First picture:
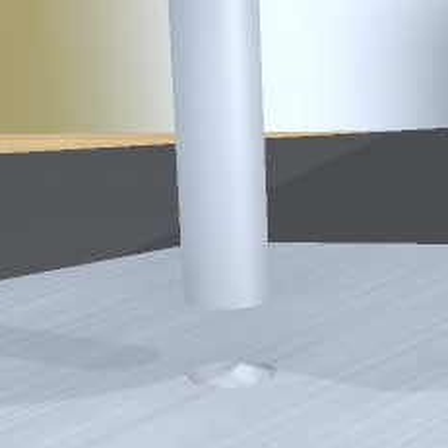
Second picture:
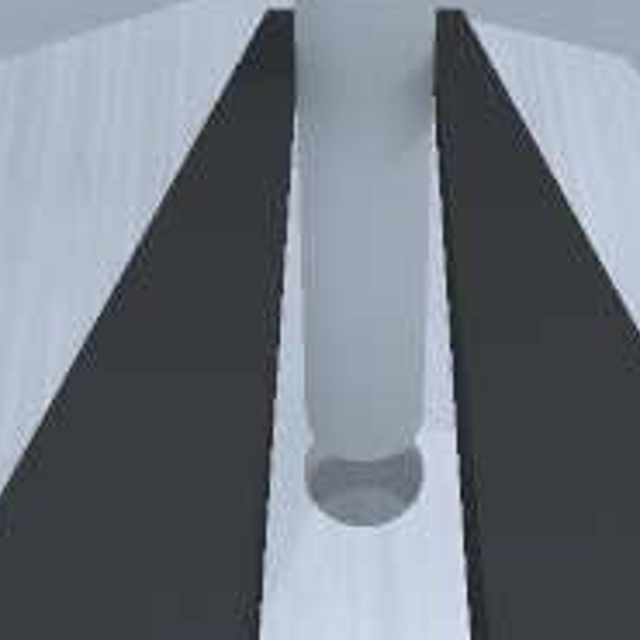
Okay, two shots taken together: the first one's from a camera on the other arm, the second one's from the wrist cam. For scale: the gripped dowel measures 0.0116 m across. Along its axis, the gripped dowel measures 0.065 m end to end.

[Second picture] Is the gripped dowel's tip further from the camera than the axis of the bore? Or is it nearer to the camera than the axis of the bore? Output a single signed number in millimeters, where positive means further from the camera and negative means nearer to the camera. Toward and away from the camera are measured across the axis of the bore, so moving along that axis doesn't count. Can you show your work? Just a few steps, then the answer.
The second picture: tip at [364, 409], bore at [363, 470]
The first picture: tip at [227, 299], bore at [232, 373]
Let g be the gap along the axis, d the offset away from the second picture's camera, and s the offset to the right in the second picture
s ≈ 0.1 mm
In the second picture it looks 5.6 mm out along the axis: 0.53 g + 0.85 d = 5.6
In the first picture it looks 10.1 mm out along the axis: 0.95 g + 0.22 d - 0.21 s = 10.1
Solving: g = 10.7 mm, d = -0.1 mm
Final answer: -0.1

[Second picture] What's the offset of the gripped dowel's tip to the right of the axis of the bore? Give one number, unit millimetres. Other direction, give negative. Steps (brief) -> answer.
Tip at [364, 409], bore at [363, 470]
Gap along the axis ≈ 10.6 mm
Pushed straight in, it lands at [364, 470]
Its miss has a component of 0.8 px to the right
Scale that way ≈ 9.85 px/mm
Offset = 0.8 / 9.85 = 0.1 mm
Final answer: +0.1

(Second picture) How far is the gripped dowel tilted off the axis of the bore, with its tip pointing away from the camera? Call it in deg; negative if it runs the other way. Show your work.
Tip at [364, 409]
50 mm back along its center line: [364, 26]
If it were straight, that would be at [364, 48]
The difference has a component of 22.5 px further from the camera
At about 8.72 px/mm, that's 22.5 / 8.72 = 2.6 mm
Its top leans asin(2.6 / 50) = 3° that way, so its tip points nearer to the camera
Final answer: -3

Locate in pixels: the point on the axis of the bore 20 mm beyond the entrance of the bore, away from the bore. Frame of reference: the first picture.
[221, 230]

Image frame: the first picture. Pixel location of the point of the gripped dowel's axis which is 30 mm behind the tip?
[216, 72]

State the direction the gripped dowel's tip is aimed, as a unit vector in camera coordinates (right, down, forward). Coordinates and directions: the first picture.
[0.01, 0.93, 0.36]

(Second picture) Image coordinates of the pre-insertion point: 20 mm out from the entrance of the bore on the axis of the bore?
[363, 351]

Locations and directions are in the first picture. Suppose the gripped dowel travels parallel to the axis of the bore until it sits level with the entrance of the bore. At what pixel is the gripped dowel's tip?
[233, 374]
